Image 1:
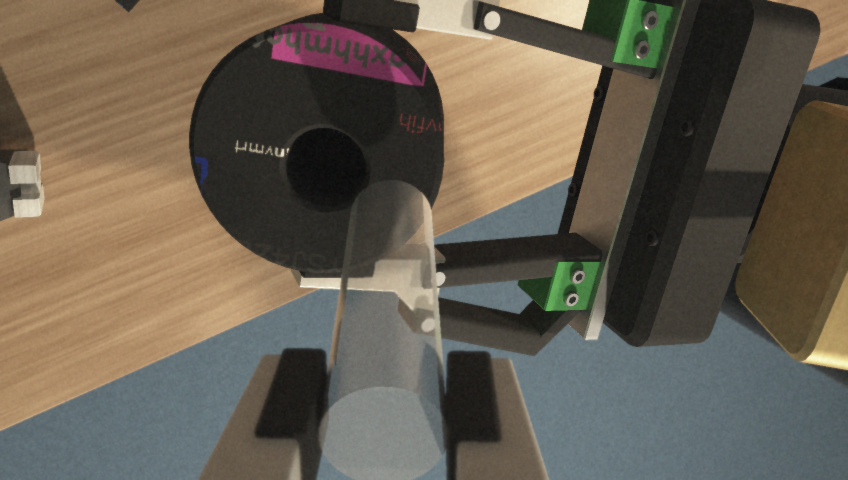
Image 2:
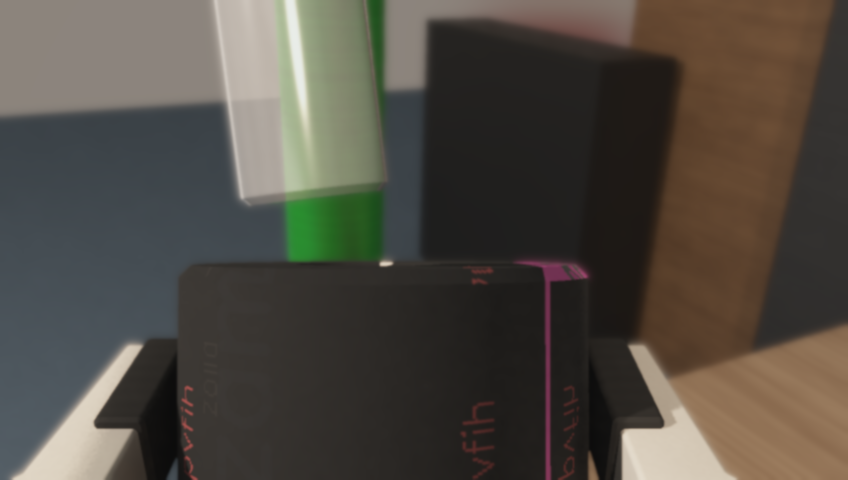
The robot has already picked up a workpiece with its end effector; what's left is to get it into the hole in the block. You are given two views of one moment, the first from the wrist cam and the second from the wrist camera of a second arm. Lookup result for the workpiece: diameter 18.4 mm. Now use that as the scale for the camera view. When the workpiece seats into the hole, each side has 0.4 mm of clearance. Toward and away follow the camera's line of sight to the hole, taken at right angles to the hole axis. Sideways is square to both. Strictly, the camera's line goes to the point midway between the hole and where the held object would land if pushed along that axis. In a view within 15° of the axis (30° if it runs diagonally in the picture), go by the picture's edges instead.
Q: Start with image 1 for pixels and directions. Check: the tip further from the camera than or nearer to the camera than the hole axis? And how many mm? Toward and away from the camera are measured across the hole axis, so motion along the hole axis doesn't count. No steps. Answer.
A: 2.0 mm further

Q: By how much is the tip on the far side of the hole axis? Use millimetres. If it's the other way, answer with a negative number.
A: 2.0

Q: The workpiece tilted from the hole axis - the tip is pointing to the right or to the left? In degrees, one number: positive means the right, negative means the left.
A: -5

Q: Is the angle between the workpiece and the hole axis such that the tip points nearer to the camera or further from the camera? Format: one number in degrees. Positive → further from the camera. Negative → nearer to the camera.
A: -6

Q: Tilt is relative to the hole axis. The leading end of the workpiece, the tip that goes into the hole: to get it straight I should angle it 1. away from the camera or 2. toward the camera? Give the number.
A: 1

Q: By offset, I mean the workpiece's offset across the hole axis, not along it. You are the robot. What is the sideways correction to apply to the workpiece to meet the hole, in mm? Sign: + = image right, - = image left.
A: -18.1 mm

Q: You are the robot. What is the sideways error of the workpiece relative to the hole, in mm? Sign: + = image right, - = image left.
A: +18.1 mm
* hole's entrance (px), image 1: x=324, y=169
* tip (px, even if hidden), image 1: x=391, y=215
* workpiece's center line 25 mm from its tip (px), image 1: x=389, y=271
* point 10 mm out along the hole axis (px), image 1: x=318, y=180
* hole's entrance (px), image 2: x=369, y=263
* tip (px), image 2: x=316, y=198
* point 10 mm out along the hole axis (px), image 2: x=369, y=197
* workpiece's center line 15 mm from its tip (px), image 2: x=300, y=78
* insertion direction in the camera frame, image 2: [0.00, 1.00, -0.01]
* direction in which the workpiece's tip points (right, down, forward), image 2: [0.12, 0.99, 0.06]
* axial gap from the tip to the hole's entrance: 8.6 mm
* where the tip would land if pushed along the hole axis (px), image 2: x=316, y=266
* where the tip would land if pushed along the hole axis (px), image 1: x=393, y=203

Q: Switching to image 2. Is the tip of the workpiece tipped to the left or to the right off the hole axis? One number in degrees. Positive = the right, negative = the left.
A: 7

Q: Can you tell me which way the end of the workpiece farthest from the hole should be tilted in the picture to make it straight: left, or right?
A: Right

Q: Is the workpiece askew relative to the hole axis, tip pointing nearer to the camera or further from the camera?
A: further
